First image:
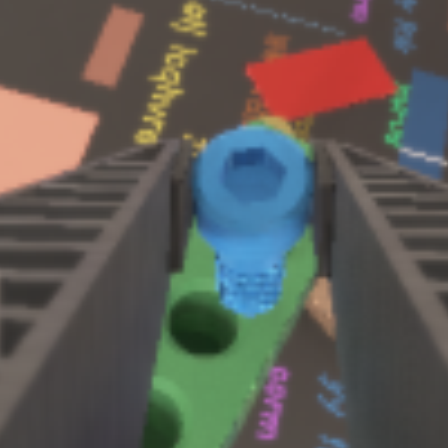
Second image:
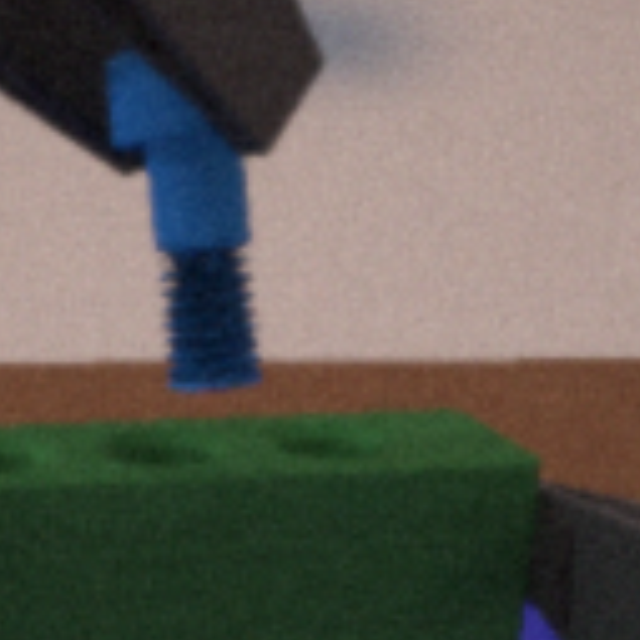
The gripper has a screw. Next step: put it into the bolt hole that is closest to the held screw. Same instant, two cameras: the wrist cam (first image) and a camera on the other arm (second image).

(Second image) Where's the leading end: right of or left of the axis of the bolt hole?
Right
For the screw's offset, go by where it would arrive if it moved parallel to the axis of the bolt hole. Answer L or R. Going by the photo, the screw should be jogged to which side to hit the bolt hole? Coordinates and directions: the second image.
L
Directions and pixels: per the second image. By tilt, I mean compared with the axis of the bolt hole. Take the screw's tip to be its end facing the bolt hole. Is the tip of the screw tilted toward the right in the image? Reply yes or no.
yes
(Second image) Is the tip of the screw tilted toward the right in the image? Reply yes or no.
yes
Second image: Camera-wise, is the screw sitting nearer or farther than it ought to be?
nearer
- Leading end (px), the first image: (249, 286)
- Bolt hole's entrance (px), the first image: (204, 319)
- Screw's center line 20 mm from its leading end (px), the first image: (251, 222)
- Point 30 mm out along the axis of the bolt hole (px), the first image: (231, 222)
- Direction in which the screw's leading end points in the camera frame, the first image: [-0.01, 0.55, 0.84]
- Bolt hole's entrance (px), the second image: (162, 446)
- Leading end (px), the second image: (215, 384)
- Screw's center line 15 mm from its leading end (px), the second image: (202, 234)
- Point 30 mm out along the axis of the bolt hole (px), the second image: (166, 155)
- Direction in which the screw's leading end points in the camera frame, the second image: [0.09, 0.98, 0.20]
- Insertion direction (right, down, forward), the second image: [-0.02, 0.96, 0.29]
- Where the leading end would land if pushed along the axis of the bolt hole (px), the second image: (213, 456)
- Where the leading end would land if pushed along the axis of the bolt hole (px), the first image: (242, 308)
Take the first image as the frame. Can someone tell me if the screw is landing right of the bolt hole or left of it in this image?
It's landing right of it.
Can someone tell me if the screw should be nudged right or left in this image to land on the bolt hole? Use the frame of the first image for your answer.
It should be nudged left.
